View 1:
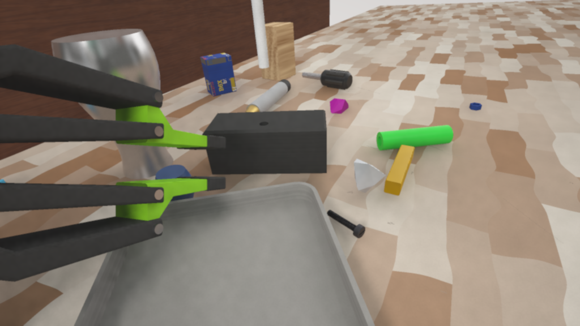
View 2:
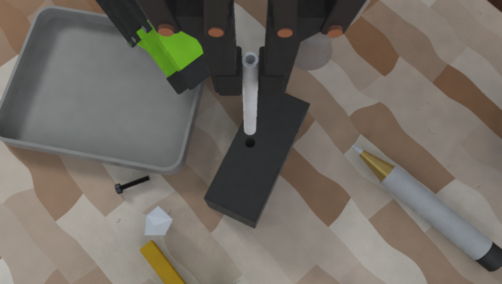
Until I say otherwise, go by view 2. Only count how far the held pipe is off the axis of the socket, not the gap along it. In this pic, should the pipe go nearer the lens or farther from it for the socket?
Farther
